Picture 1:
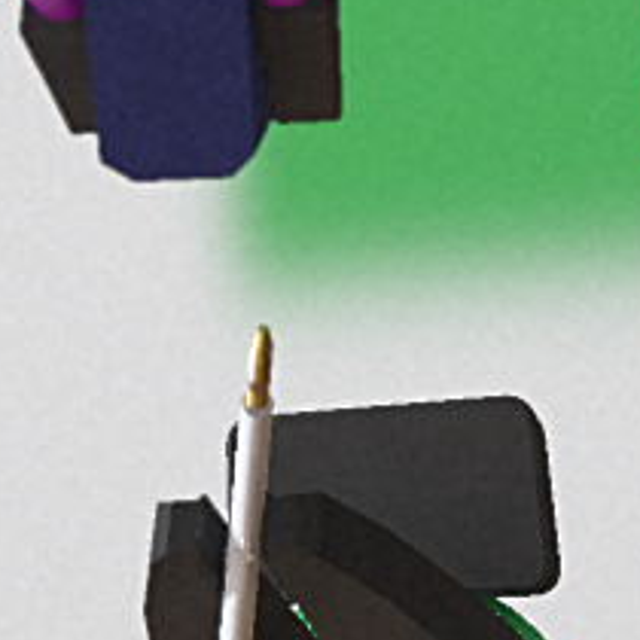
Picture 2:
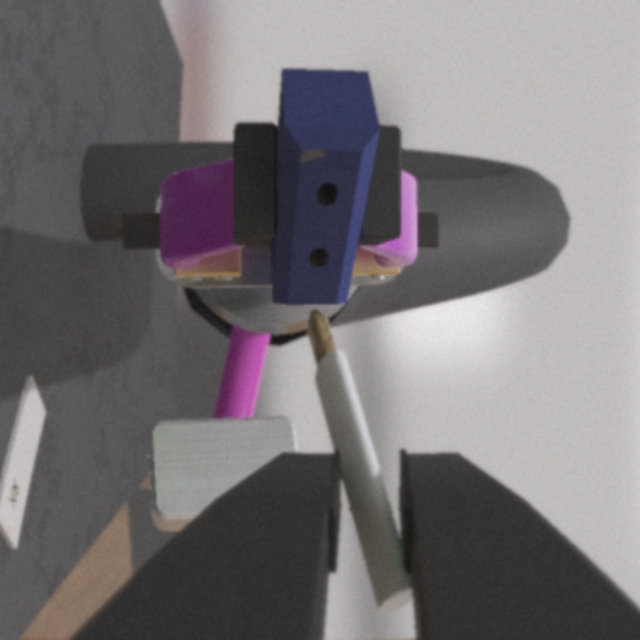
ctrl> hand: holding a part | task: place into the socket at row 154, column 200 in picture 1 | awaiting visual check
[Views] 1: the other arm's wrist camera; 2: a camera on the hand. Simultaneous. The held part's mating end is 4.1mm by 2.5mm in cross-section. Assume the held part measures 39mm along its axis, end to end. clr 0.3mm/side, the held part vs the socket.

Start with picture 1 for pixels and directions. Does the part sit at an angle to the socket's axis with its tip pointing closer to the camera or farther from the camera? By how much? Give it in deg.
closer, 1.5°
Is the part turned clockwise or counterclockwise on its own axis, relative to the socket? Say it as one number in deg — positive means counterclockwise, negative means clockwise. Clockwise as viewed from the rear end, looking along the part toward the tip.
-4.1
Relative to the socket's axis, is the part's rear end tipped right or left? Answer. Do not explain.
left
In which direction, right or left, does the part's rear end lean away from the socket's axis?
left
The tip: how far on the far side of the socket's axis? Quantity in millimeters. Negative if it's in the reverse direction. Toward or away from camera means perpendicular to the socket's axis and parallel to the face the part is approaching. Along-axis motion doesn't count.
14
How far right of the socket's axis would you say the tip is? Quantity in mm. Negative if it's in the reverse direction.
5
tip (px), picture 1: (264, 327)
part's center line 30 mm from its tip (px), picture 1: (242, 568)
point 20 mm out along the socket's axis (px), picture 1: (215, 348)
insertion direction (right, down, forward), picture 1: [-0.07, -0.98, -0.18]
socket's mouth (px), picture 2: (318, 258)
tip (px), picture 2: (313, 314)
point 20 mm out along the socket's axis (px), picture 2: (328, 358)
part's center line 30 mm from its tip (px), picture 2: (374, 525)
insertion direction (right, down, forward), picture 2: [-0.11, -0.86, 0.50]
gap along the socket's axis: 23 mm
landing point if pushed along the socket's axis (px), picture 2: (303, 193)
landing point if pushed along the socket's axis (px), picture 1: (250, 128)
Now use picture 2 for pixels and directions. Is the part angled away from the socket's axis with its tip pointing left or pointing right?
left
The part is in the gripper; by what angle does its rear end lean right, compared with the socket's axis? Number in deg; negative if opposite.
8.6
